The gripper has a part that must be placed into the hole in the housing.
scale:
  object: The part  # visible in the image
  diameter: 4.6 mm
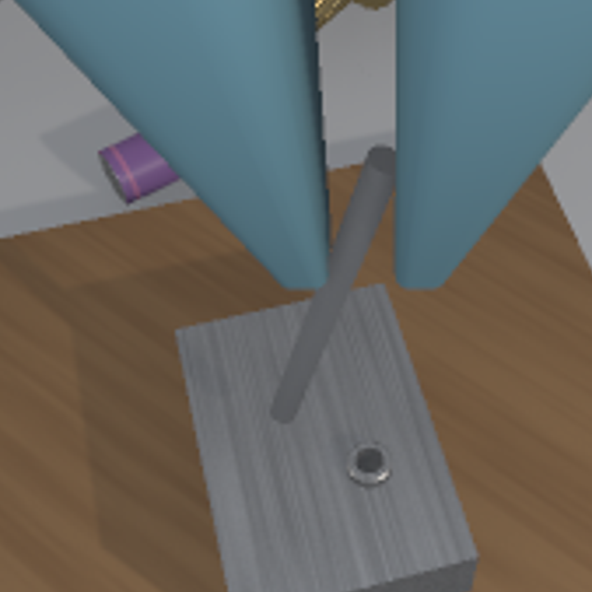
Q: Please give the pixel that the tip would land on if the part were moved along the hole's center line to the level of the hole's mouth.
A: [286, 427]
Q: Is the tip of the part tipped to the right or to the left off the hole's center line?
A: Left
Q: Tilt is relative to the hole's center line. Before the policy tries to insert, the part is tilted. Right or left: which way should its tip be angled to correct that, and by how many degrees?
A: Right, 17 degrees
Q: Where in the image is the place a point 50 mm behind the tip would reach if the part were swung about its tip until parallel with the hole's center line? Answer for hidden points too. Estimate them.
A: [242, 219]
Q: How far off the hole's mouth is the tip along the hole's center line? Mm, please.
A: 5 mm
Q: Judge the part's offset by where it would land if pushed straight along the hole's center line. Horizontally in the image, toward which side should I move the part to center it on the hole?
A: The right.
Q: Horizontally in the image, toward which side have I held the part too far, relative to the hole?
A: The left.
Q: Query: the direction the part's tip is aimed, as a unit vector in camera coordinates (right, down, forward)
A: [-0.30, 0.47, 0.83]
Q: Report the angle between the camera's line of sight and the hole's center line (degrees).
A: 27 deg
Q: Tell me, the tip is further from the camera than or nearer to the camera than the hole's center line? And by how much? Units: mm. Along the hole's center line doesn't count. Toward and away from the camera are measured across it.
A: Further, 9 mm
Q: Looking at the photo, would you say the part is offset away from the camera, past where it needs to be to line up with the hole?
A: Yes
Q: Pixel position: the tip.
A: [282, 412]
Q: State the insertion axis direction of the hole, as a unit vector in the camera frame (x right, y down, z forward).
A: [0.00, 0.48, 0.88]
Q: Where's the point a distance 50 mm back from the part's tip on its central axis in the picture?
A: [358, 226]
